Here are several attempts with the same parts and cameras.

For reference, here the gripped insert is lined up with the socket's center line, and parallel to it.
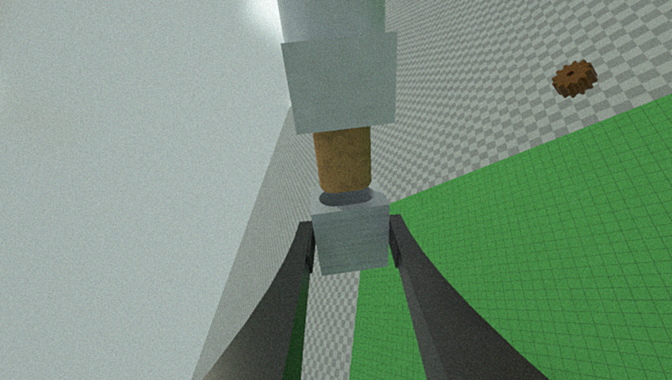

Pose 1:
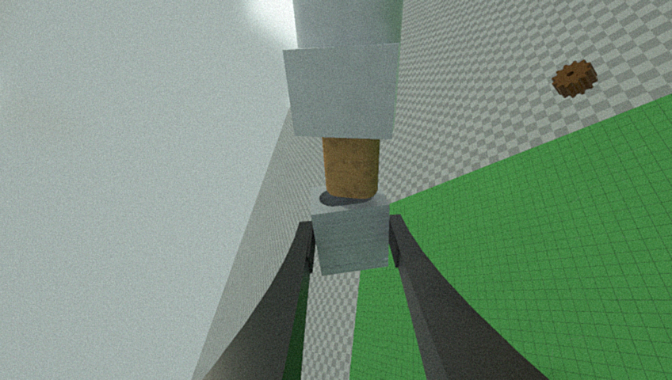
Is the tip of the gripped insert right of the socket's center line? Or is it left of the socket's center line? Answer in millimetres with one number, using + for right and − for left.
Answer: +1.8

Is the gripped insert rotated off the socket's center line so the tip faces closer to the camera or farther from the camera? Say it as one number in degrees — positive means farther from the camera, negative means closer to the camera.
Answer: +1

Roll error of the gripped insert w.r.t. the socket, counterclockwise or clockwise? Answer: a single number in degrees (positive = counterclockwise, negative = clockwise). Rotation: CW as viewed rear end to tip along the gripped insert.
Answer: -20

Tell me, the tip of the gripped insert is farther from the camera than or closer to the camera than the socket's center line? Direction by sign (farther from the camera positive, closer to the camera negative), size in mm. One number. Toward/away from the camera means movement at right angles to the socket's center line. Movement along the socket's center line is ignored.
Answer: -1.2

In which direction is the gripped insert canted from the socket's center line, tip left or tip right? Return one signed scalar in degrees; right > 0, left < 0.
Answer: -2
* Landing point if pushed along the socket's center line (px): [352, 196]

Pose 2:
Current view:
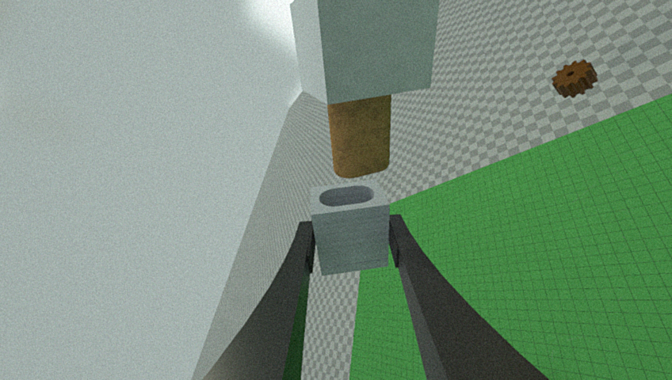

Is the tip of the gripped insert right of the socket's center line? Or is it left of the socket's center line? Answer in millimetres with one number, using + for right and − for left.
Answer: +5.3

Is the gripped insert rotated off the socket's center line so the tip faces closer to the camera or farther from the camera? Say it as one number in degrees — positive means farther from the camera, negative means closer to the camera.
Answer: 0

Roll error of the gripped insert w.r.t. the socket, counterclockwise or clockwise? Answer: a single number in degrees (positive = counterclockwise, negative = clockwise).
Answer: +13

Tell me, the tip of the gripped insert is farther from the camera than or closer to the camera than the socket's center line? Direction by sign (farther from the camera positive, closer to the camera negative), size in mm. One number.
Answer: -4.6

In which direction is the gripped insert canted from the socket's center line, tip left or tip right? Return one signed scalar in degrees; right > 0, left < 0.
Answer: 0
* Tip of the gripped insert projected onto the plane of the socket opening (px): [363, 202]

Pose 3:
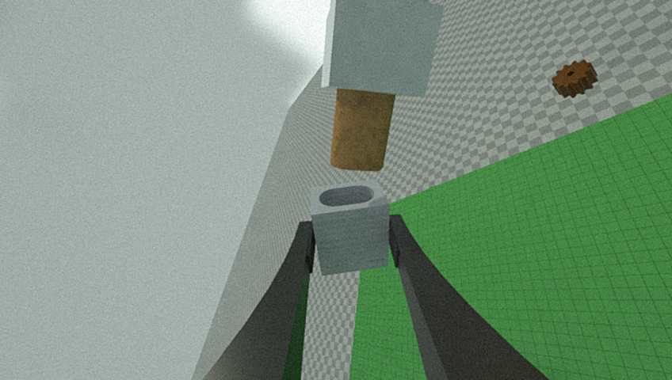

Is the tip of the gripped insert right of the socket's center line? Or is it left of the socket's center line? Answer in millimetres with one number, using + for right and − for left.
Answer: +3.7

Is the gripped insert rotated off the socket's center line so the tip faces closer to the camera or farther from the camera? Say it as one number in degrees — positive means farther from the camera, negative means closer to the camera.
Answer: -10

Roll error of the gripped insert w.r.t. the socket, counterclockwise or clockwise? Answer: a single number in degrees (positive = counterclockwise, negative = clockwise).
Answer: +2

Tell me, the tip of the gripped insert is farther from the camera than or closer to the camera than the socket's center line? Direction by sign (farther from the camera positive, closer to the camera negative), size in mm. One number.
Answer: +0.2

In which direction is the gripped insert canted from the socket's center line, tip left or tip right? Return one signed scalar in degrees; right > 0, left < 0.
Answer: -11
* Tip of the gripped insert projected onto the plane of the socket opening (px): [357, 194]

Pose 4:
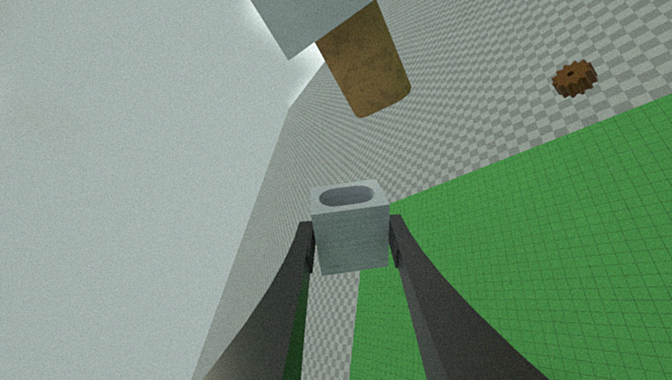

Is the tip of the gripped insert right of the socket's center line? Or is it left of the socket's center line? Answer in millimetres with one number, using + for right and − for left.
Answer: +12.0

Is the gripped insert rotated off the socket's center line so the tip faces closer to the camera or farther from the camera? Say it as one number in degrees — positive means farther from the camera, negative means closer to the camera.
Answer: +5

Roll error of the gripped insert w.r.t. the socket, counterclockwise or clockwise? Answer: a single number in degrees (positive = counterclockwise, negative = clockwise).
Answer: -21

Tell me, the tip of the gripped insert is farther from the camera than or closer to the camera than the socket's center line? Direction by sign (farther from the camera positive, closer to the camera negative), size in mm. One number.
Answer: +2.0

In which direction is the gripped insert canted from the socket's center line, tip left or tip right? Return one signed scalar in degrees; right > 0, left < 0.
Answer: +25
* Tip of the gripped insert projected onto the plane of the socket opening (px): [382, 190]

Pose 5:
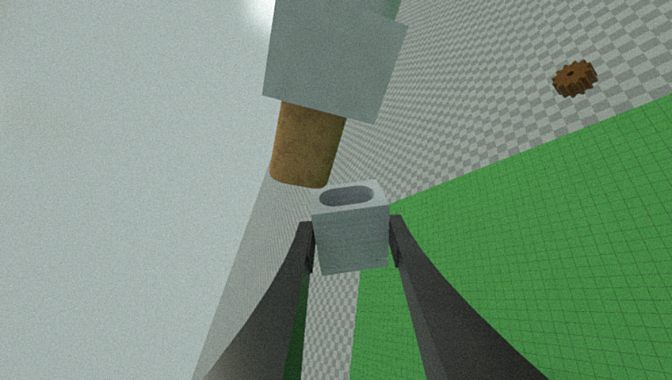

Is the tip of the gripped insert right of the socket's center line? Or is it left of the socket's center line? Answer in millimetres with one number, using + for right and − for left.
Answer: -14.1

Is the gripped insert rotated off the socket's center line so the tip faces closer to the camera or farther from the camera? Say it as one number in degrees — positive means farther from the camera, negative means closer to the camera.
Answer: -1

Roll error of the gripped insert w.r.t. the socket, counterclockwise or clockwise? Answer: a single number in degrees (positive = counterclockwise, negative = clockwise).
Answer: +2

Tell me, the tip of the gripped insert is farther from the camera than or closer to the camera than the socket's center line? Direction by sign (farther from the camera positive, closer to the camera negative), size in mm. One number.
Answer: -6.4

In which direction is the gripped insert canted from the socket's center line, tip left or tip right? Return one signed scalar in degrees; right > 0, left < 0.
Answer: -21
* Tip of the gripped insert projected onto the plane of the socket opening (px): [304, 211]
